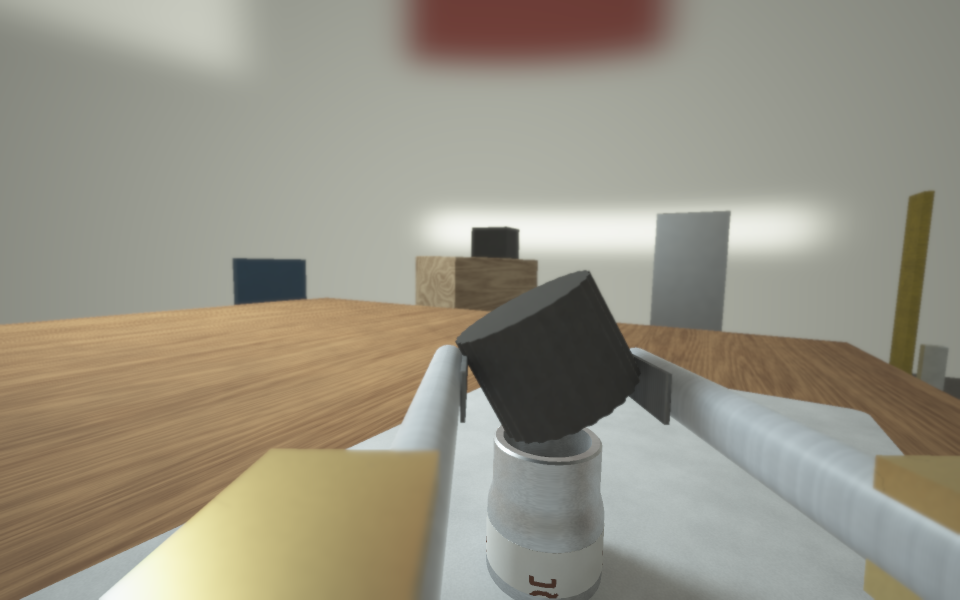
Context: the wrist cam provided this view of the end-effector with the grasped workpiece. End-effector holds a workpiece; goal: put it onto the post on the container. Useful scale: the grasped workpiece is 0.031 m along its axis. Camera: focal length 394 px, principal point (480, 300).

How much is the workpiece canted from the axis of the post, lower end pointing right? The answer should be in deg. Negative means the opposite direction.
+29
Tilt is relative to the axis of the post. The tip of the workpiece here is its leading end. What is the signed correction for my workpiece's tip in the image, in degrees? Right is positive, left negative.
-29°
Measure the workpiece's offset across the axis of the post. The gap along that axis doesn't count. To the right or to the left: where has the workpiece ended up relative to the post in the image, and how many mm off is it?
To the right, 7 mm
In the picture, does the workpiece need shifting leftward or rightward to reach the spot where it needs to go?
It needs shifting leftward.
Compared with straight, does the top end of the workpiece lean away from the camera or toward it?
toward
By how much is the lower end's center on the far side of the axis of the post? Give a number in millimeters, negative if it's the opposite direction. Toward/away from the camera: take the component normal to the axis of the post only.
-19
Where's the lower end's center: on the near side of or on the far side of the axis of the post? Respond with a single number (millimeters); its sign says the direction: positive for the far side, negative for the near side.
-19
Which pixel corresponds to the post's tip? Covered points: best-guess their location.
(546, 436)
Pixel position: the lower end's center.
(569, 396)
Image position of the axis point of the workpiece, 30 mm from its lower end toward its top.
(522, 308)
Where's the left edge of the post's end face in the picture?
(496, 430)
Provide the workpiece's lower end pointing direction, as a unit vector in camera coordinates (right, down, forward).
[0.48, 0.87, 0.09]
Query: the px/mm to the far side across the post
1.2
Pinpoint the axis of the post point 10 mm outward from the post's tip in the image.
(547, 408)
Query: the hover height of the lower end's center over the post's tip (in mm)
21 mm
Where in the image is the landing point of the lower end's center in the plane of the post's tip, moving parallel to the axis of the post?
(566, 464)
